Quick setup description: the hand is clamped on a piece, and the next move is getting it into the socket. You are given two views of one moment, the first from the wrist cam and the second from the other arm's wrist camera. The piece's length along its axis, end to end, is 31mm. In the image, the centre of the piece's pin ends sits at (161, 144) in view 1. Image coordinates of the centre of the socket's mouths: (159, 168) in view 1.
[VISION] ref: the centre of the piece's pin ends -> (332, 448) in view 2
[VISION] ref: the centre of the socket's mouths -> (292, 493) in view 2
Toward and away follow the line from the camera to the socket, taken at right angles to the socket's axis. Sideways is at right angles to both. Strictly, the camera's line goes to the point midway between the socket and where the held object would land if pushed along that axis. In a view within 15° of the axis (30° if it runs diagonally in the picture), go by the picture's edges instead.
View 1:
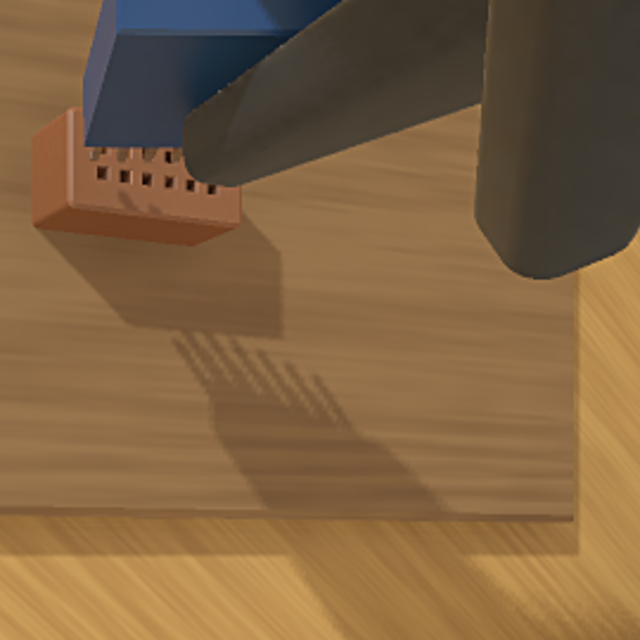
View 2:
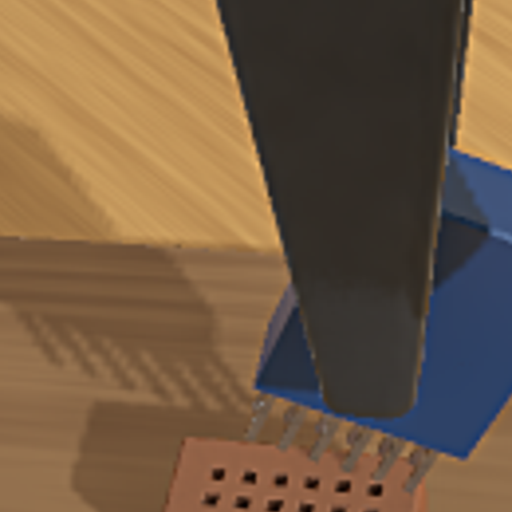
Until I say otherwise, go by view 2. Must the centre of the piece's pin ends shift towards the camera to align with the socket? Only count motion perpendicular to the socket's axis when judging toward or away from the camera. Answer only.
no
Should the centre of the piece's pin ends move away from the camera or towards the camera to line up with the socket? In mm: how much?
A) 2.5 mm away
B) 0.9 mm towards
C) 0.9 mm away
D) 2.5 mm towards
C
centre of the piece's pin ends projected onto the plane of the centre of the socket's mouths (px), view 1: (128, 163)
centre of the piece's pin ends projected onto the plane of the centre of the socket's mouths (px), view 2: (337, 497)
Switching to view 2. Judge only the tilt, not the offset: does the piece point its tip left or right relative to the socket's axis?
left
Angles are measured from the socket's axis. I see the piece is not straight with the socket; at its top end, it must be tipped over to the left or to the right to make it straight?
It must be tipped to the left.
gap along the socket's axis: 6.3 mm
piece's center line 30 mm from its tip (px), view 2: (480, 201)
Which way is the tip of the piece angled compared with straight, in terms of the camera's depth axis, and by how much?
Away from the camera, 7°
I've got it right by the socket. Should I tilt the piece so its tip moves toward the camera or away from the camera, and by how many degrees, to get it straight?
Tip toward the camera, 7°
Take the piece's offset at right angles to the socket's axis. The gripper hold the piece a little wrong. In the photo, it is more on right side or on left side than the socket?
Right side
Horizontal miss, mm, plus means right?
3.4 mm
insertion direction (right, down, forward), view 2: [0.09, 0.54, 0.84]
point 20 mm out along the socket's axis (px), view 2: (271, 324)
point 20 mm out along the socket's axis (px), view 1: (281, 101)
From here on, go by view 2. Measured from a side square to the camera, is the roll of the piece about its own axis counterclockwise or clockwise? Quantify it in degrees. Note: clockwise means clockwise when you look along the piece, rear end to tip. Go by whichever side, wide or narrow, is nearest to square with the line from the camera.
counterclockwise, 15°
